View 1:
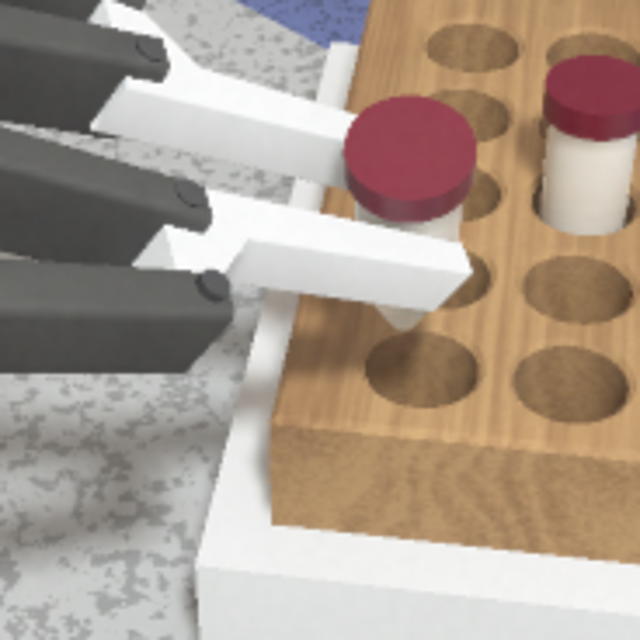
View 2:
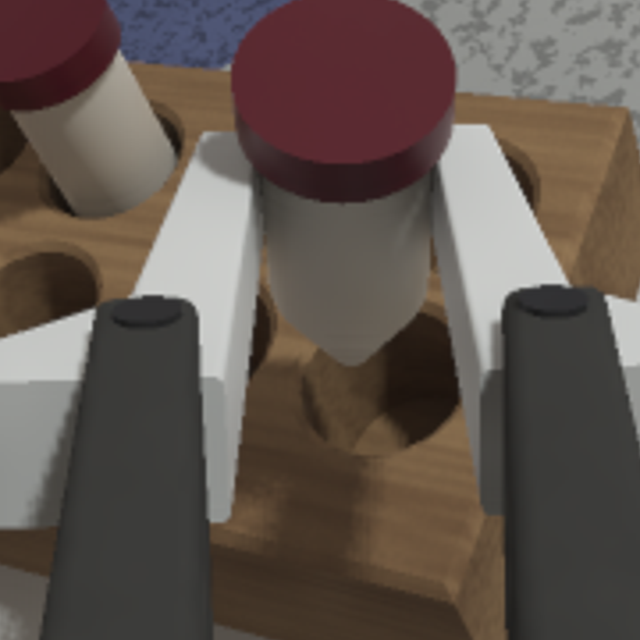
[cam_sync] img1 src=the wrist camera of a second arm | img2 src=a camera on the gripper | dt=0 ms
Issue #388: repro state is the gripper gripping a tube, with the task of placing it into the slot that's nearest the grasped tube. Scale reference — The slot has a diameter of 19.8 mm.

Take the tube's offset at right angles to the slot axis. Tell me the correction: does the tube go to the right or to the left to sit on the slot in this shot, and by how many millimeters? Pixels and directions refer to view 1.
To the right, 3.6 millimeters

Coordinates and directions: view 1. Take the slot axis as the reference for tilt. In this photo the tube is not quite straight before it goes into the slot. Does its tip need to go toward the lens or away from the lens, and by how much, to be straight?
Toward the lens, 16.0°

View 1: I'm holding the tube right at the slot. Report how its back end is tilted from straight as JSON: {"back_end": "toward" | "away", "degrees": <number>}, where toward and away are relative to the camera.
{"back_end": "toward", "degrees": 16.0}
